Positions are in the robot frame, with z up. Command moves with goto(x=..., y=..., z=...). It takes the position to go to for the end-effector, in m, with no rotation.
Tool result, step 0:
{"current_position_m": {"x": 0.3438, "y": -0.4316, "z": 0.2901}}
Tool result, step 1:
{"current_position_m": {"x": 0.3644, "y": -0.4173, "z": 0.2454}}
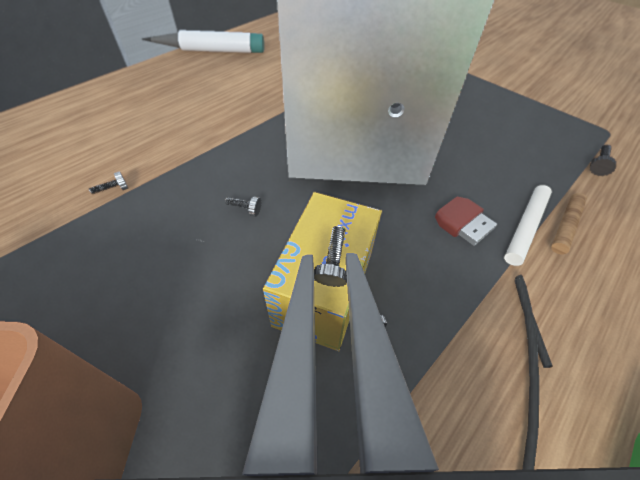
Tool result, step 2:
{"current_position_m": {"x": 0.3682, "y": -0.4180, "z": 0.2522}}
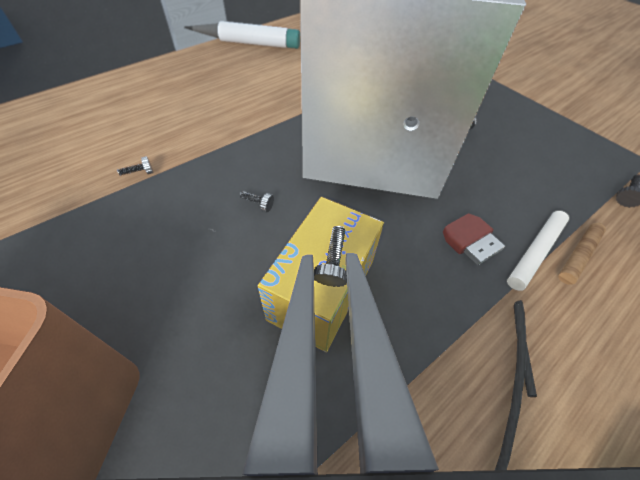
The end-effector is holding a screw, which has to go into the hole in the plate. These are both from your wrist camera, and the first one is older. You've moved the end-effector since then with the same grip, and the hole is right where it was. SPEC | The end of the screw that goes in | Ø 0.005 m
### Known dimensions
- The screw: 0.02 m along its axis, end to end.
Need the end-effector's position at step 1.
{"x": 0.3644, "y": -0.4173, "z": 0.2454}
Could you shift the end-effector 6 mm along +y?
goto(x=0.3682, y=-0.4120, z=0.2522)
